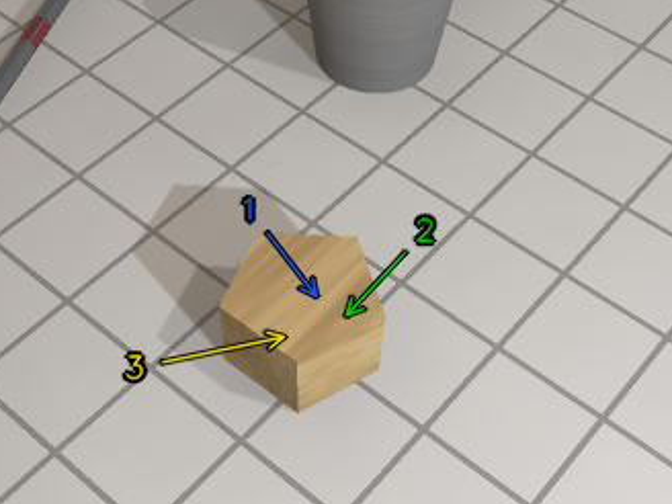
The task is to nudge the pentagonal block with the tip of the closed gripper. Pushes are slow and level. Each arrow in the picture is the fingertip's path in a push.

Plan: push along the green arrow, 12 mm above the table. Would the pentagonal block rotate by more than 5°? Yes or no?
Yes
